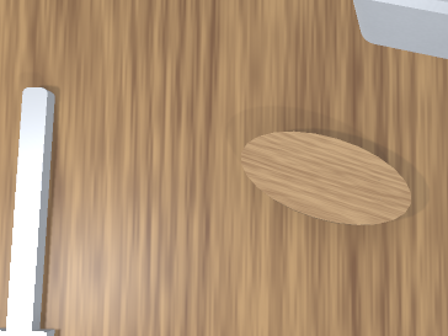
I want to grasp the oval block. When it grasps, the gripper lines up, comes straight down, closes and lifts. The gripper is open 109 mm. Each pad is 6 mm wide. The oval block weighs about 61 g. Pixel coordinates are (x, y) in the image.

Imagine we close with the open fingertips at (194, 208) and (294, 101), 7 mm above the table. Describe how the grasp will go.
It slips out as the fingers close.
